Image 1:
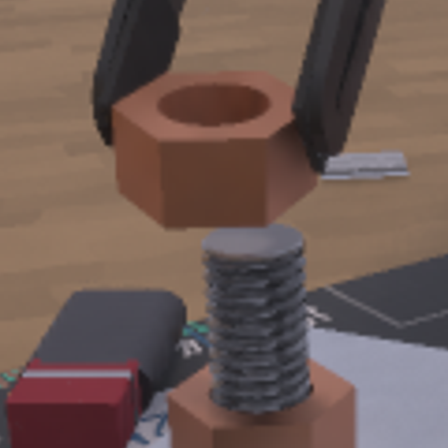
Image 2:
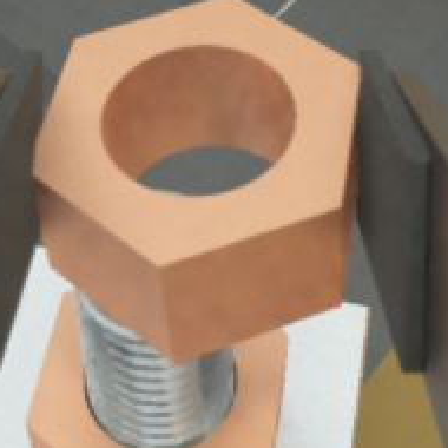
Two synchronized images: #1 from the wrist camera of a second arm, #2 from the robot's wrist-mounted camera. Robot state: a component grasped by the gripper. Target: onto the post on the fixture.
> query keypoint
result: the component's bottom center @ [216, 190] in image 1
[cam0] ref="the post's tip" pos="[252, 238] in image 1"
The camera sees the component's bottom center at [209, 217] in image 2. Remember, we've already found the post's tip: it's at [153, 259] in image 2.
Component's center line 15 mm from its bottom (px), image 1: [214, 114]
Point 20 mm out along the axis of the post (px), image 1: [247, 133]
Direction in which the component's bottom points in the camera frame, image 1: [0.03, 0.84, 0.54]
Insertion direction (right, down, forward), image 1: [0.06, 0.90, 0.43]
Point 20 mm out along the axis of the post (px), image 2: [148, 164]
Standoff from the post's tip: 9 mm
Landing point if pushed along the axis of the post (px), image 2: [209, 257]
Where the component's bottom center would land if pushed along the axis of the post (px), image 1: [219, 236]

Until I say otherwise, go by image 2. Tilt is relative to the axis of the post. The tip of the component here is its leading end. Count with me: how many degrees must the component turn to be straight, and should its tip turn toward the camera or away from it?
7 degrees, away from the camera.

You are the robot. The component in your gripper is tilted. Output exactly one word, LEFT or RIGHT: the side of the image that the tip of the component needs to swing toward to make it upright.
LEFT

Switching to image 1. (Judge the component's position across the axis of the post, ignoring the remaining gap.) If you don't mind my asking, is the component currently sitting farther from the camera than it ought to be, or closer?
farther
